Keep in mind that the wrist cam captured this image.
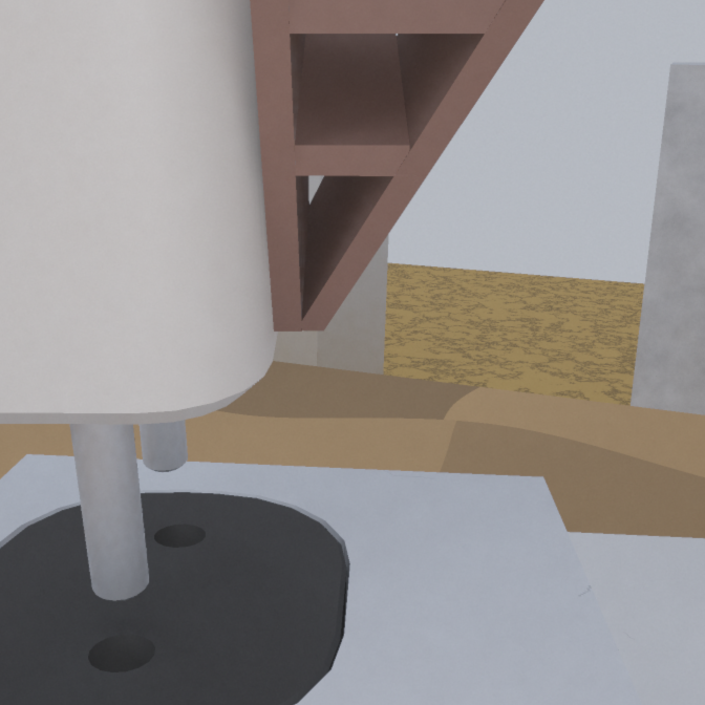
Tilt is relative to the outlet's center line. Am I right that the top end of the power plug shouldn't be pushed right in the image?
No
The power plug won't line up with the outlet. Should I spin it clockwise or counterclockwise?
Spin it 3° clockwise.
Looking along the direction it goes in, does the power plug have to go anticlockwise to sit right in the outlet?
No
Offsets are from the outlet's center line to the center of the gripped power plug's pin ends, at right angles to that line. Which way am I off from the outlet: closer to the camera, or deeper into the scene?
Deeper into the scene.
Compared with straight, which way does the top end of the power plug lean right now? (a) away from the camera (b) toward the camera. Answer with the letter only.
b
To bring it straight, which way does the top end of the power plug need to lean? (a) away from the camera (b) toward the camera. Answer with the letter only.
a
